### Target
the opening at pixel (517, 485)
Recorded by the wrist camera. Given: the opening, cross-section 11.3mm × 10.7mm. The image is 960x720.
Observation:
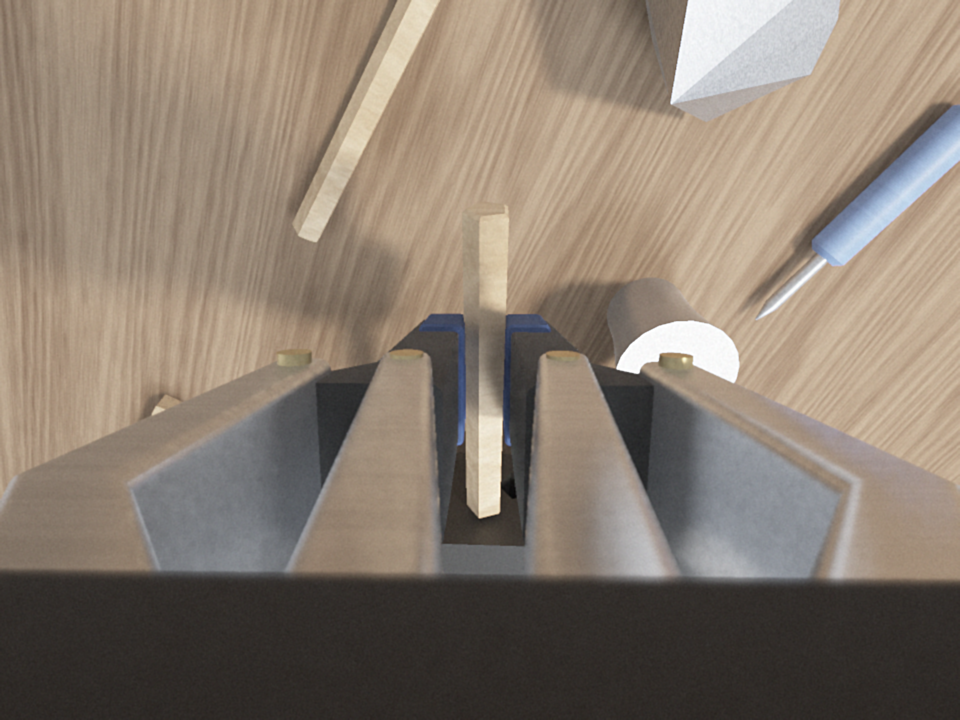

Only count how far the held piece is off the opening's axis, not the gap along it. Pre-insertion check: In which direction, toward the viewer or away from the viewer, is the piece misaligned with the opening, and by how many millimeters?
Toward the viewer, 11.0 mm
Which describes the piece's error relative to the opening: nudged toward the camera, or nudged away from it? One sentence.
It's nudged toward the camera.
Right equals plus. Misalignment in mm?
-9.1 mm
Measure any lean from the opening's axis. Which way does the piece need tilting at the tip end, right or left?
Left
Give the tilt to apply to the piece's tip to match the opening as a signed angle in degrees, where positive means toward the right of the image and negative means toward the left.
-2°
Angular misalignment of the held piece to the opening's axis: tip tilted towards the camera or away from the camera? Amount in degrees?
Away, 4°
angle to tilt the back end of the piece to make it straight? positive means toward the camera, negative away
-4°
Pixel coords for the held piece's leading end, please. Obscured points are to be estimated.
[484, 506]
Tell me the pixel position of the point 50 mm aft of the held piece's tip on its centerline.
[486, 365]
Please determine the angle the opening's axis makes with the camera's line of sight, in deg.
45°
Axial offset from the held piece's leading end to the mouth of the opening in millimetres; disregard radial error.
1.7 mm
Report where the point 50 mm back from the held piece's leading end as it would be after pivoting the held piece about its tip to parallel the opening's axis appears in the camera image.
[492, 358]
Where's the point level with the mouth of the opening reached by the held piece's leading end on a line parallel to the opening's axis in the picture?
[484, 510]
